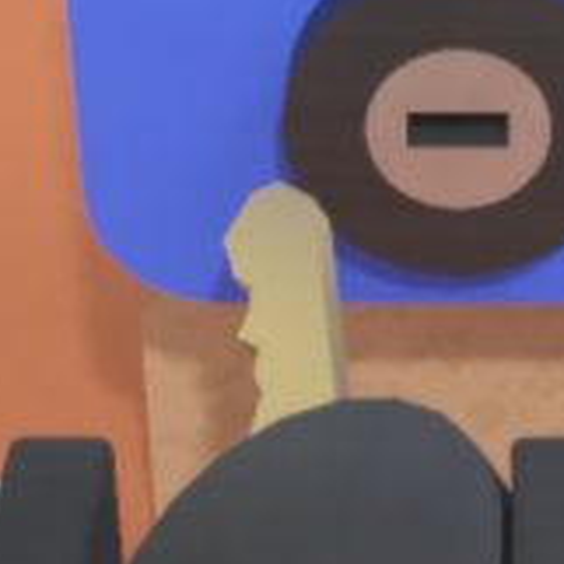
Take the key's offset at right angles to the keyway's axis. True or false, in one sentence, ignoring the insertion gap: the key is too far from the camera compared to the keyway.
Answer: True, it is too far from the camera.
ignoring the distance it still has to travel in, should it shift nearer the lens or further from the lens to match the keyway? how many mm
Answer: nearer the lens, 1.8 mm
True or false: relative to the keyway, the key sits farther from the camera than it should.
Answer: True
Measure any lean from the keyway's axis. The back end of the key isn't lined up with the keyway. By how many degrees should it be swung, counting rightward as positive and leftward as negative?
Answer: -8.7°
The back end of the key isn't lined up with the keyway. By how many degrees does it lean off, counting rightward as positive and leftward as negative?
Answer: +8.7°
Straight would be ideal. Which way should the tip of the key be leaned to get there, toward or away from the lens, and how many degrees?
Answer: Away from the lens, 7.0°
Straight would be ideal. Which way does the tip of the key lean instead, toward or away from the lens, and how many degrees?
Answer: Toward the lens, 7.0°
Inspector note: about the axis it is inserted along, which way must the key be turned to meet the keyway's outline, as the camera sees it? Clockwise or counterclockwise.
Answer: clockwise
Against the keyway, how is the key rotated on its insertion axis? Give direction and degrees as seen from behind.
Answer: Anticlockwise 26.3°
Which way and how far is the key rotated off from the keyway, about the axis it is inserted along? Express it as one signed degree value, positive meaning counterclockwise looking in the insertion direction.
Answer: +26.3°
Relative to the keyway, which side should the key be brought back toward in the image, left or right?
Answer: Right
